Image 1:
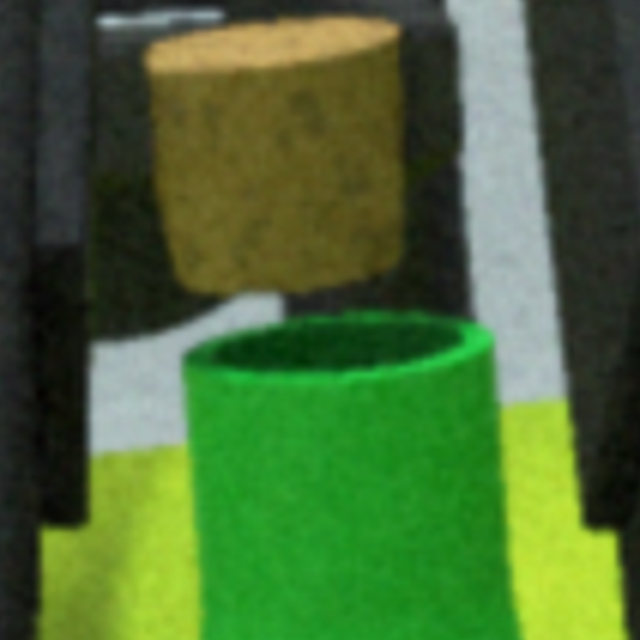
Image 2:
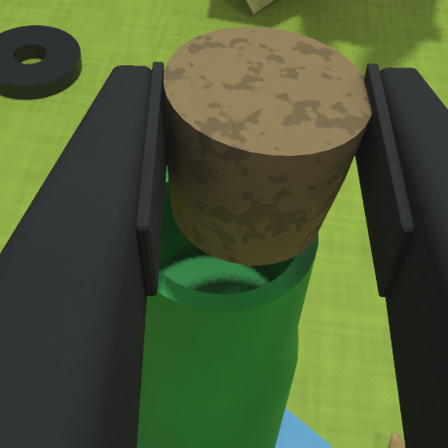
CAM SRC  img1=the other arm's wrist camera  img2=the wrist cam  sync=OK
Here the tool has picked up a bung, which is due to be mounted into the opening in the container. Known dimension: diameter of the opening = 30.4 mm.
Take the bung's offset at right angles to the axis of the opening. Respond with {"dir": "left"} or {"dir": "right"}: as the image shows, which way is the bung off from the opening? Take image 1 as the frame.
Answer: {"dir": "left"}

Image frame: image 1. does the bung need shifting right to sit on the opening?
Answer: yes

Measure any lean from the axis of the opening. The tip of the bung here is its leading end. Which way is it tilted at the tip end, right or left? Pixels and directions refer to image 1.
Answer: right

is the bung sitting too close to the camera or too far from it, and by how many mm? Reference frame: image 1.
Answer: too far from the camera, 2 mm

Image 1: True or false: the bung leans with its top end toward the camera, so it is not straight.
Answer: True

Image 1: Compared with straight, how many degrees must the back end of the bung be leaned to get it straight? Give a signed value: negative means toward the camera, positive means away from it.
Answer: +3°
